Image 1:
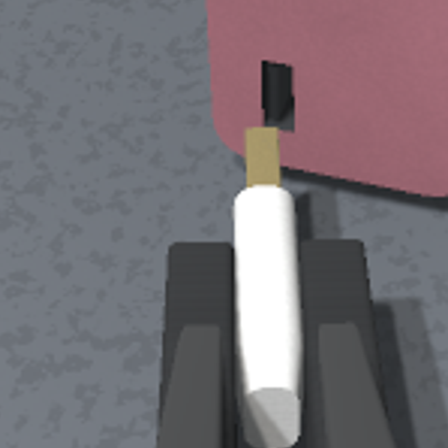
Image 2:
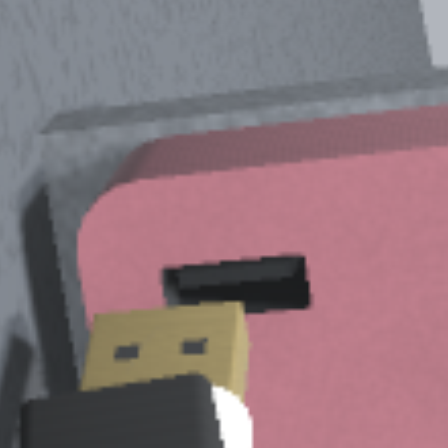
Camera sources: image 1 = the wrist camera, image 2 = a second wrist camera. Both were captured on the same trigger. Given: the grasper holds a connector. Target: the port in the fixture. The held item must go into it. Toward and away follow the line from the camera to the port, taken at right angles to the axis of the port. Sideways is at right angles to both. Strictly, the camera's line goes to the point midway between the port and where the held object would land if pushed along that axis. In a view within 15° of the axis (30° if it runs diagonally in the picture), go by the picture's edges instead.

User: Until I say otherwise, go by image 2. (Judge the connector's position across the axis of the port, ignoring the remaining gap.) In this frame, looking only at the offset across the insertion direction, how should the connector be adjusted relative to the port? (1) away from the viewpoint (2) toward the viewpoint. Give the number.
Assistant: 2
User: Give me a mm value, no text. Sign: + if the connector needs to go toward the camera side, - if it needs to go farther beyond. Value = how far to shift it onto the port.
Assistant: 2
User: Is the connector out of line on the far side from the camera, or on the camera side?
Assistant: On the far side from the camera, 2 mm.
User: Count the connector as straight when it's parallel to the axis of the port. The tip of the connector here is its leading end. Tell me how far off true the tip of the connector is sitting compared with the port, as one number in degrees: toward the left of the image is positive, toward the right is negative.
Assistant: 9°
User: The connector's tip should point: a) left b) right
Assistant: b
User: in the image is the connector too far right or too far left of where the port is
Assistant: too far left
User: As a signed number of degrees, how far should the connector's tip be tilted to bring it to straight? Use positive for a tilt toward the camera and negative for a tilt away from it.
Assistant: -16°
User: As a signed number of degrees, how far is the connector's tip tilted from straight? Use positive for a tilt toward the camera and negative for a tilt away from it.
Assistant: +16°
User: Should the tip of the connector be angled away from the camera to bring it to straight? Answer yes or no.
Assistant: yes
